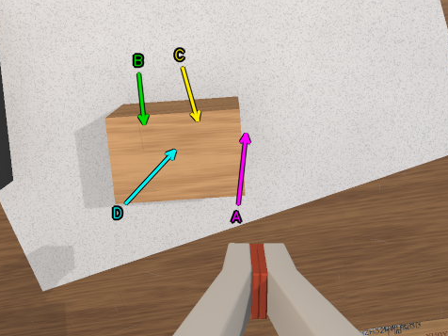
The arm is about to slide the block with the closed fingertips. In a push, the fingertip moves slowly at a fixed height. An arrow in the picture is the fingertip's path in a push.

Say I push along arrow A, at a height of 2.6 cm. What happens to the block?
It slides, and turns counterclockwise by about 40° (seen from above).

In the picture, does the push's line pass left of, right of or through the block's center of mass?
Right of it

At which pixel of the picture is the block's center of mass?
(180, 147)

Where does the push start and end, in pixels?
From (238, 203) to (245, 134)
